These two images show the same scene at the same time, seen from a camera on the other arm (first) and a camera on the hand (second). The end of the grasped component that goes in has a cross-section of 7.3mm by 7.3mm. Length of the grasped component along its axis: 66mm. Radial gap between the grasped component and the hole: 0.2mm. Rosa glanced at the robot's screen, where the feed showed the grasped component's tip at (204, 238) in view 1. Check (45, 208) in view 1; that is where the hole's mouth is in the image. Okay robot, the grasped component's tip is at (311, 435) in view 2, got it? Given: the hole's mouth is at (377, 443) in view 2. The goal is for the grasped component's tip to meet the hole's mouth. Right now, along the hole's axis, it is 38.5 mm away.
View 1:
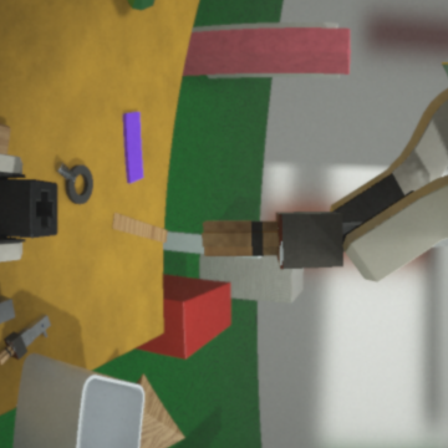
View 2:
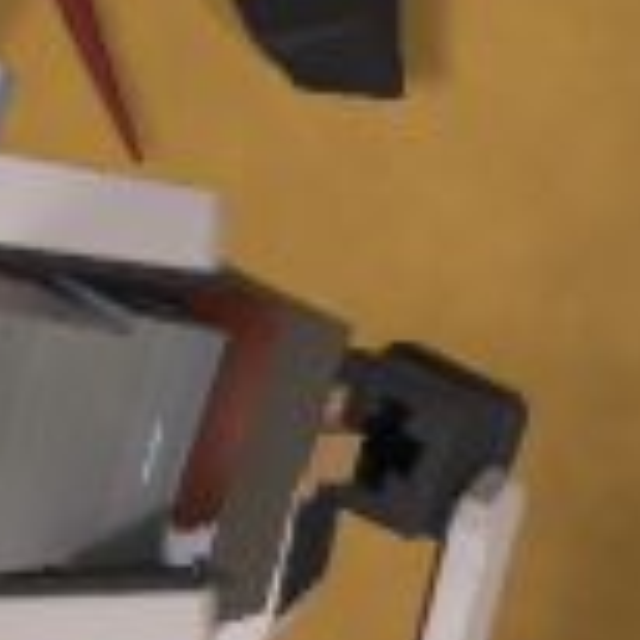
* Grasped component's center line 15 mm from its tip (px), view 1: (273, 237)
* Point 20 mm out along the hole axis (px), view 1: (120, 209)
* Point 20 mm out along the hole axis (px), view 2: (306, 440)
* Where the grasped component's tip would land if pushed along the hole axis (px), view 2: (447, 440)
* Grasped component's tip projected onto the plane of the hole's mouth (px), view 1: (51, 235)

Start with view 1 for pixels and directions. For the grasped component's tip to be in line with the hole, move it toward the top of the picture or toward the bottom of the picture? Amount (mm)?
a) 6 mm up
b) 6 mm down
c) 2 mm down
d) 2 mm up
a

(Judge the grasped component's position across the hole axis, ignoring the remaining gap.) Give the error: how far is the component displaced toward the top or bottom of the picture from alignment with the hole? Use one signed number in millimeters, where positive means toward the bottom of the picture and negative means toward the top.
+6 mm

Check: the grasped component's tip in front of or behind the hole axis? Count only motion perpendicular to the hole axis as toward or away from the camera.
Behind

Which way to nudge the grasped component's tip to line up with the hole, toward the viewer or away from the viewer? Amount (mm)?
3 mm toward

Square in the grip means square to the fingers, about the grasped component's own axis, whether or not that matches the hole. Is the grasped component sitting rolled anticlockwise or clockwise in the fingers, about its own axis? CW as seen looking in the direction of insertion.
Clockwise
